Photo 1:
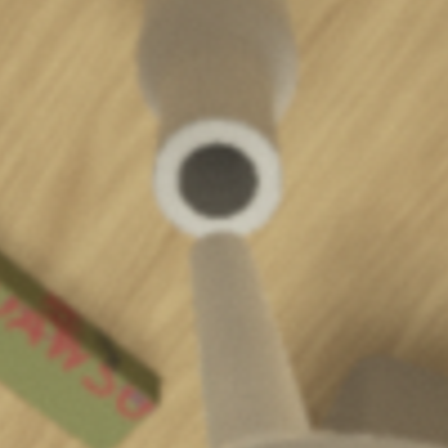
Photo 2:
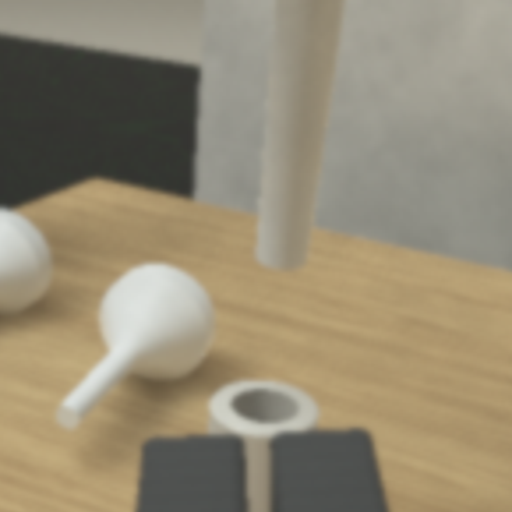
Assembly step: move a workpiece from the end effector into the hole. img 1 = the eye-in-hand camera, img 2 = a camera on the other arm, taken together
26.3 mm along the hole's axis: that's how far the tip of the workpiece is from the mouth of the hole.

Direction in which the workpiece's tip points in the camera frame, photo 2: [-0.09, 0.87, 0.48]
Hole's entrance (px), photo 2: (264, 405)
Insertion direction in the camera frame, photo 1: [-0.07, -0.50, 0.86]
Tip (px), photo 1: (221, 260)
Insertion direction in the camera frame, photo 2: [-0.07, 0.91, 0.40]
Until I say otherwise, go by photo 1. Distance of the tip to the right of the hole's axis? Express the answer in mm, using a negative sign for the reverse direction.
+0.4
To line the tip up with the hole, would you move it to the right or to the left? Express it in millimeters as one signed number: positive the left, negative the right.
+0.4
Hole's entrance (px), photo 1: (217, 181)
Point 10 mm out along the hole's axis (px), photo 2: (269, 351)
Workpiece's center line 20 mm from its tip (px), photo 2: (295, 133)
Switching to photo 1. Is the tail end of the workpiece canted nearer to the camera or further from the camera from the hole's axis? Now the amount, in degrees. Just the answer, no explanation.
0°
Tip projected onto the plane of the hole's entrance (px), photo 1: (220, 178)
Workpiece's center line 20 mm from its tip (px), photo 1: (238, 341)
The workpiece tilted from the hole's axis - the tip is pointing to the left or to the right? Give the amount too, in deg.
5° left
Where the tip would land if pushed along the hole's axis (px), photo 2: (268, 406)
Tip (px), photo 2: (281, 258)
